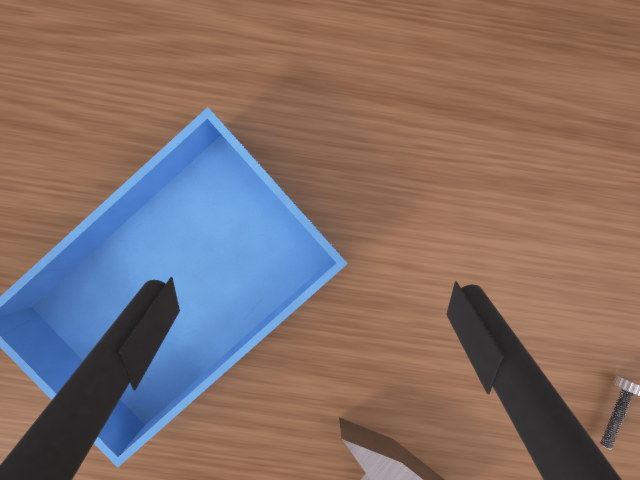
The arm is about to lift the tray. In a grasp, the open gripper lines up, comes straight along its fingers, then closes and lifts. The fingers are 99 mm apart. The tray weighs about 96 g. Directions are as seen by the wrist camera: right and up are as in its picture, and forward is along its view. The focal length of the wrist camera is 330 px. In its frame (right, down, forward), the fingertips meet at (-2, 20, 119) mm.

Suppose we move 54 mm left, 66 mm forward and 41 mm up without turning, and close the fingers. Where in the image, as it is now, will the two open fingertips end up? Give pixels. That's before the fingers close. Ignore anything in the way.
(130, 202) and (307, 205)

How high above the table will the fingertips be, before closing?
10 mm

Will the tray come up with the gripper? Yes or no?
No
